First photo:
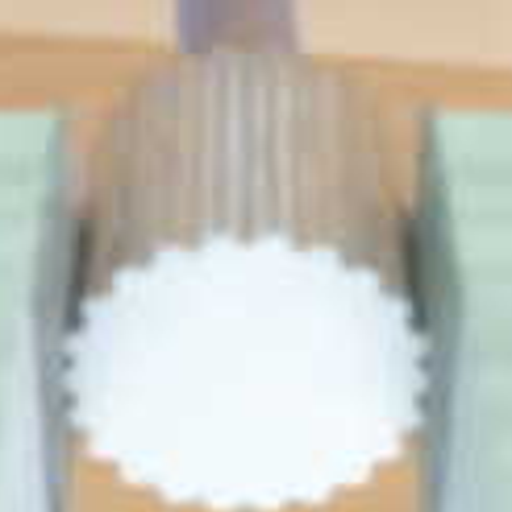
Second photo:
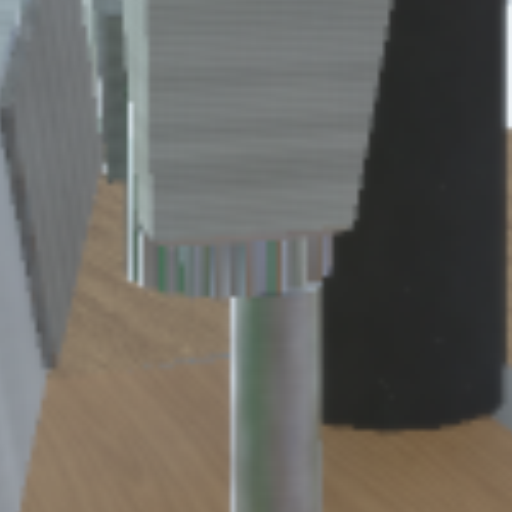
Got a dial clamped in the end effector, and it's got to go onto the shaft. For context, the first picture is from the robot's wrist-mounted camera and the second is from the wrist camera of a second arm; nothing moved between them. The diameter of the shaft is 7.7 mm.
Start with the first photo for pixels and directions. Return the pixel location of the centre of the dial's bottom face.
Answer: (245,178)
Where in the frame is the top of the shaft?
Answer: (249,217)
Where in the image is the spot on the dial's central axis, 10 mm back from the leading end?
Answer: (245,299)
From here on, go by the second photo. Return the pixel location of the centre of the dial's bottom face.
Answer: (229,269)
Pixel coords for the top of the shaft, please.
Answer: (275,284)
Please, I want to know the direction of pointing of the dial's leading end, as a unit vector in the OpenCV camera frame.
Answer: [-0.01, 0.99, 0.12]
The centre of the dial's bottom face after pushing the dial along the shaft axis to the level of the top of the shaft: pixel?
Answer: (229,289)
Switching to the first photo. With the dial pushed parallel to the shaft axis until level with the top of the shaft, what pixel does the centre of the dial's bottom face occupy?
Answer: (244,159)
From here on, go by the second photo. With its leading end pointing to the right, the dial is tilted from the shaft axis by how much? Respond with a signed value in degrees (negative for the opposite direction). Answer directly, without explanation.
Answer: 0
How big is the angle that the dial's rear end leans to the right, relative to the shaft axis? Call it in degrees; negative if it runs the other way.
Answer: 0
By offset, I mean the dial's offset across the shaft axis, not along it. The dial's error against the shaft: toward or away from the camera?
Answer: Toward
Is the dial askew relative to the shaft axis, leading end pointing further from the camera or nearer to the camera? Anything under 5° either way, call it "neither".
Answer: neither
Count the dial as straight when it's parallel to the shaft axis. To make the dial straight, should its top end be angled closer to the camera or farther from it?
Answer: It should be angled farther from the camera.
